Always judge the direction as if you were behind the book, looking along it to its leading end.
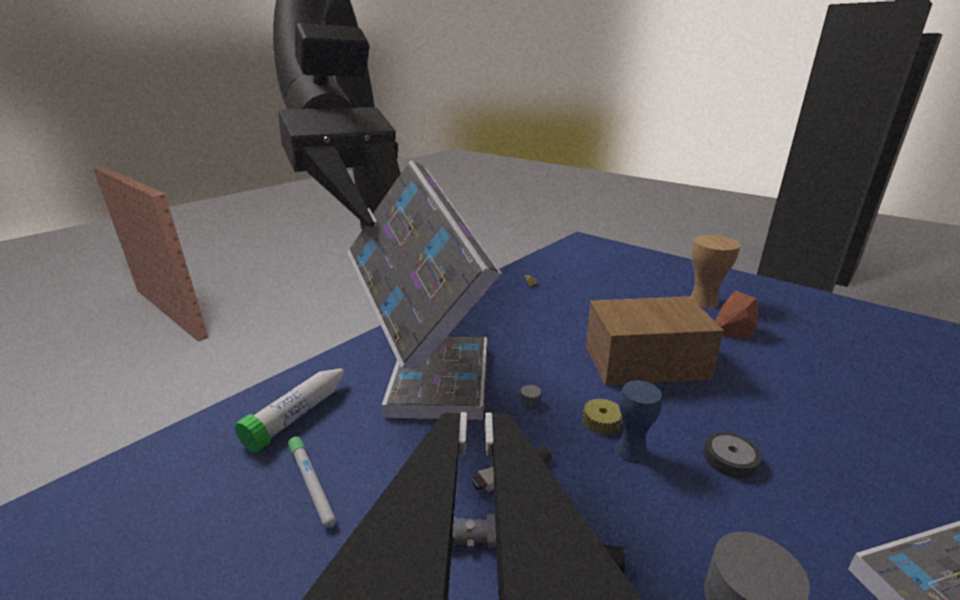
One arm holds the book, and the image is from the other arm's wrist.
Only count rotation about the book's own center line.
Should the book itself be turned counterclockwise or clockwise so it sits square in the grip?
Clockwise
